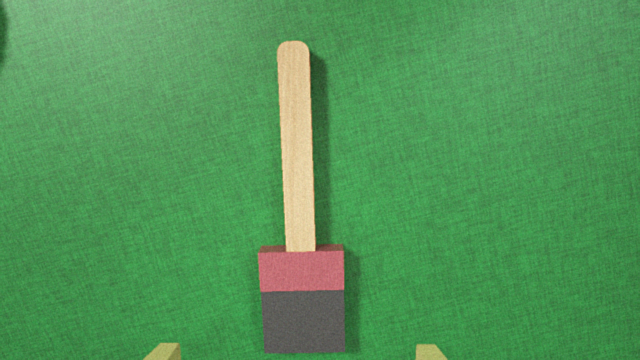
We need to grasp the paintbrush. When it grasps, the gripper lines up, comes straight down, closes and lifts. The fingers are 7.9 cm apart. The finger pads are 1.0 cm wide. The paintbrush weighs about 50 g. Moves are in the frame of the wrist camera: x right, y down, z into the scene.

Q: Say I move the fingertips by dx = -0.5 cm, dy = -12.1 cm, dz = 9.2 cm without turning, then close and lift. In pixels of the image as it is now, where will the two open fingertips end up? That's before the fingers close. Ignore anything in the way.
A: (231, 74) and (366, 75)

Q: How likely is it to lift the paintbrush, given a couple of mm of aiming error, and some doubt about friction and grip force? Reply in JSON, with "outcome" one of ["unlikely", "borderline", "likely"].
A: {"outcome": "likely"}
